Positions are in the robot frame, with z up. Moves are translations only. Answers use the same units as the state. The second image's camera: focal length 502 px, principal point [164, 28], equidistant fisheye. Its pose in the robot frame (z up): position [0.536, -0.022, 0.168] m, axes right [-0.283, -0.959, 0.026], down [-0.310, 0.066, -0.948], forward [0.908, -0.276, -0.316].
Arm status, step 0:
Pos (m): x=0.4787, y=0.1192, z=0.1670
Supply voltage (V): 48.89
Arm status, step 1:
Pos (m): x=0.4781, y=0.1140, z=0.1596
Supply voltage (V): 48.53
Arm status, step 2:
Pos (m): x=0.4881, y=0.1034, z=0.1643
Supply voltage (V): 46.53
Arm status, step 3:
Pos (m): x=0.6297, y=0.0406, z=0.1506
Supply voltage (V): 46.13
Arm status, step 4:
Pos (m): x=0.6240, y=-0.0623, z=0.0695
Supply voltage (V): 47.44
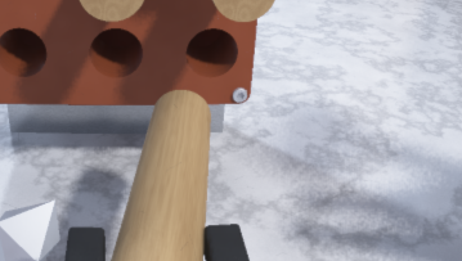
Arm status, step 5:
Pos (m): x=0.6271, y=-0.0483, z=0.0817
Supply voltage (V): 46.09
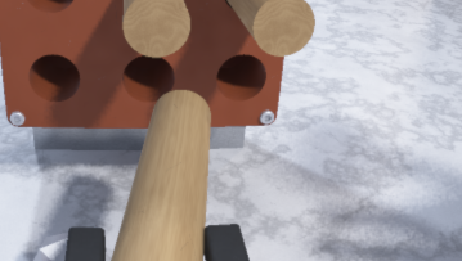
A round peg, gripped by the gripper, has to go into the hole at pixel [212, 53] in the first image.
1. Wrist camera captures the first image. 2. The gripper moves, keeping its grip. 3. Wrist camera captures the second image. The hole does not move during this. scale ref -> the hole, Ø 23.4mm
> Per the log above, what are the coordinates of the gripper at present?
x=0.6271, y=-0.0483, z=0.0817
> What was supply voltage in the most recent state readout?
46.09 V
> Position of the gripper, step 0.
x=0.4787, y=0.1192, z=0.1670
